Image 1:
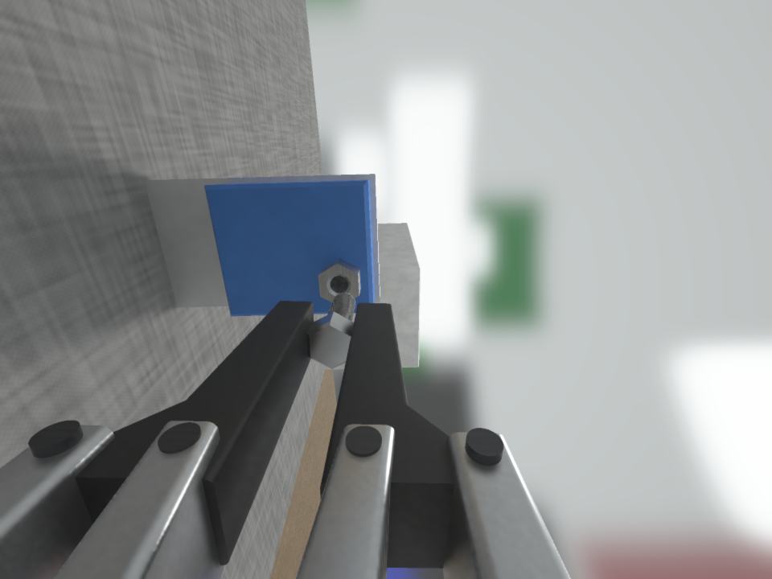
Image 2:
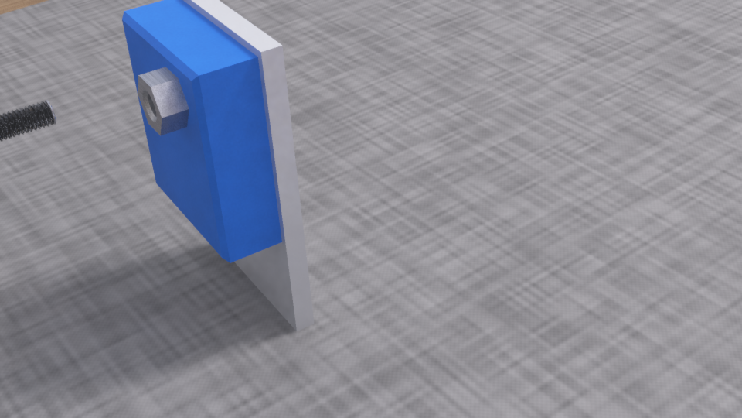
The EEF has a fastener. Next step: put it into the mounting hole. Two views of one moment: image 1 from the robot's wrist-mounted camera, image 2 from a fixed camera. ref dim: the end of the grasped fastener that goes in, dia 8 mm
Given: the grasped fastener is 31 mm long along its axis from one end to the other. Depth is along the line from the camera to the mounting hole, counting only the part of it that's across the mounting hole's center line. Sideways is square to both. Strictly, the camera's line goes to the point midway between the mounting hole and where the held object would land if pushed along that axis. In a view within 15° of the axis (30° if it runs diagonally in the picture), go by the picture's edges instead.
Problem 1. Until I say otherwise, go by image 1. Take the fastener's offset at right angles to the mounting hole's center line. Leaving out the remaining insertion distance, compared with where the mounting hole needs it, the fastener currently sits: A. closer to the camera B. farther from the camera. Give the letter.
A

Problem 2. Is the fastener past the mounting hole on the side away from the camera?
No

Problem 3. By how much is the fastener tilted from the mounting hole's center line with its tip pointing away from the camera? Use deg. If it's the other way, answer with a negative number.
0

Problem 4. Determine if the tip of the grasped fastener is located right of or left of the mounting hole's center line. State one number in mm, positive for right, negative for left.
+4.3
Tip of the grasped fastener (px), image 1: (344, 302)
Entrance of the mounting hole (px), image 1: (338, 285)
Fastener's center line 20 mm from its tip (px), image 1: (336, 328)
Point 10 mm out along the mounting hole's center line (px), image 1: (335, 293)
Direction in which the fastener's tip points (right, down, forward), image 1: [-0.01, -0.33, 0.94]
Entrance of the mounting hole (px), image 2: (149, 105)
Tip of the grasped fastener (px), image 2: (51, 111)
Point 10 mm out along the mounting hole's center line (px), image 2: (119, 115)
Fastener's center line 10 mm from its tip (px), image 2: (18, 122)
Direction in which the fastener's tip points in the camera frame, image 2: [0.84, -0.34, 0.42]
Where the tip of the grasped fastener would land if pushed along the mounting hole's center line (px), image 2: (141, 84)
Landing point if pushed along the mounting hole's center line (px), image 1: (352, 277)

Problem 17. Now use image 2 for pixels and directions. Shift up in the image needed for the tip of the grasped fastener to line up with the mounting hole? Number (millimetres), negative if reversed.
-7.1

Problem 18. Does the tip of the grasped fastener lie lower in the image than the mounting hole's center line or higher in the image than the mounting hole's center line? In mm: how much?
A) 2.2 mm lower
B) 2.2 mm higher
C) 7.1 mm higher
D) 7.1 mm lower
C
